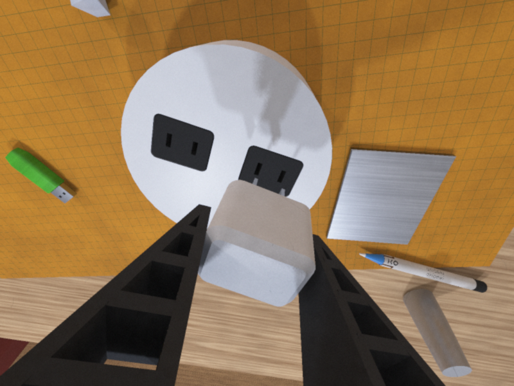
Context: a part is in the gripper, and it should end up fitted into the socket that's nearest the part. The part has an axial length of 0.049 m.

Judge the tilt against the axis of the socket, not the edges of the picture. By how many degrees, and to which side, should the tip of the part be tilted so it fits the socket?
3.9° to the left
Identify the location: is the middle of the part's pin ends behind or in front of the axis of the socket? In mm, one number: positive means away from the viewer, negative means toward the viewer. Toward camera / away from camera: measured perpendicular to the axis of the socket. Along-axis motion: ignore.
-2.0
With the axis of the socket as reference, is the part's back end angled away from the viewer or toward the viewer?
Toward
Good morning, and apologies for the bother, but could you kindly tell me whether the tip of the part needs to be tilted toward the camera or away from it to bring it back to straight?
Toward
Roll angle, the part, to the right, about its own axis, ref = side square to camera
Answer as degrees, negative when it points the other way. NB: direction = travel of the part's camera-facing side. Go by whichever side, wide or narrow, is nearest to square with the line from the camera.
12.1
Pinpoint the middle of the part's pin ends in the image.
(267, 188)
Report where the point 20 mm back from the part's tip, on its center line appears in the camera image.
(262, 215)
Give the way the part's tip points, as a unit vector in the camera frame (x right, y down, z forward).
[0.13, -0.51, 0.85]
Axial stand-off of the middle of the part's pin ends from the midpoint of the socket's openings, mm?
18.1 mm
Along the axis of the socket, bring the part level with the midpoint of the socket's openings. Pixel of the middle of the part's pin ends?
(268, 169)
